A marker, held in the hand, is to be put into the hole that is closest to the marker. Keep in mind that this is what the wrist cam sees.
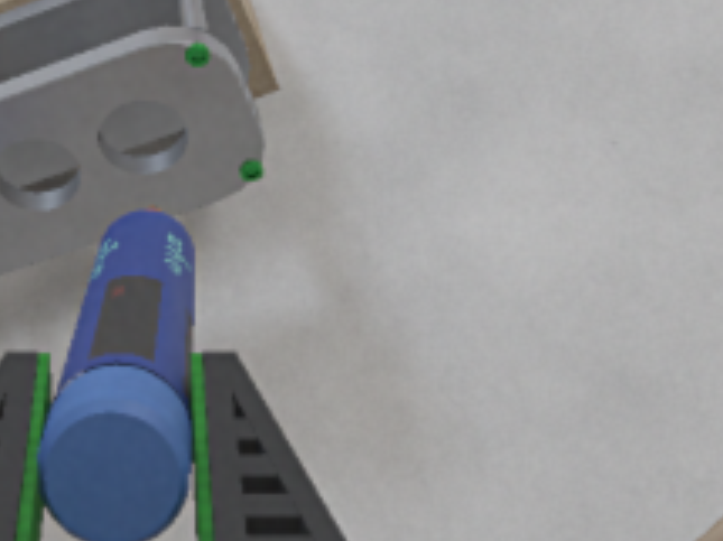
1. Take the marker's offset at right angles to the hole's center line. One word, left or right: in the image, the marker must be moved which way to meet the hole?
left

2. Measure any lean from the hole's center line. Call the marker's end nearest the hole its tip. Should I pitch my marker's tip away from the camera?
No.

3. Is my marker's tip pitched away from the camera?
Yes.

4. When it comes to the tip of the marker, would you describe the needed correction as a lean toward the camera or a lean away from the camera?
Toward

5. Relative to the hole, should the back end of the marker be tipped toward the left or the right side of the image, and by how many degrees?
Toward the right side, 3 degrees

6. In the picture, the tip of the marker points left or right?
right

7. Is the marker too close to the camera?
Yes.
